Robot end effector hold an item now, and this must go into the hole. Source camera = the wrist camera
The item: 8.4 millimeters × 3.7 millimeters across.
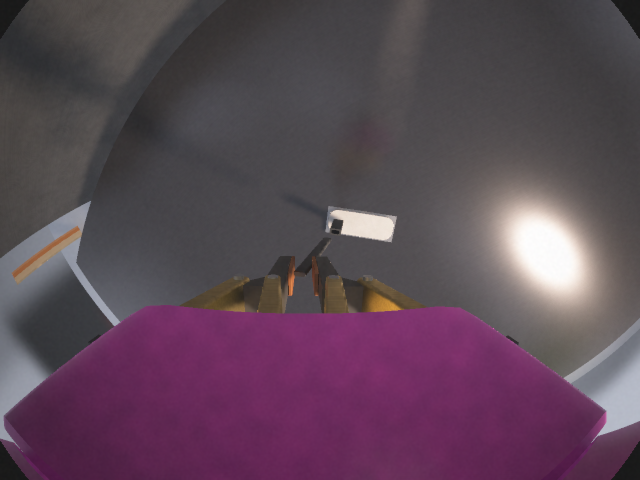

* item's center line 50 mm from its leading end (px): [313, 257]
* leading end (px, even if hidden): [327, 239]
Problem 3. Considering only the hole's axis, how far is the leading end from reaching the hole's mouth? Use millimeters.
Can't tell exactly from this far: probably 19 to 44 mm. A closer look would help.
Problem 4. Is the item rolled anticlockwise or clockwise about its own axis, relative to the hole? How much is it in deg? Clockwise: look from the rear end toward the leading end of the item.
Unclear from this view: probably between 15 degrees clockwise and 16 degrees anticlockwise. A closer look or another angle would help.
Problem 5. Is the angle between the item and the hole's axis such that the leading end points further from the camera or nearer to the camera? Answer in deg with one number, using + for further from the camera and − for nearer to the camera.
4
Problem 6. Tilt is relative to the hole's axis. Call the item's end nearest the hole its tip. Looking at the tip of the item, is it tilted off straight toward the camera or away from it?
Away
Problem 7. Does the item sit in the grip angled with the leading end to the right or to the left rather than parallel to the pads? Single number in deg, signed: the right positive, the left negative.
17
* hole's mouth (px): [335, 232]
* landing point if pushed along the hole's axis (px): [330, 231]
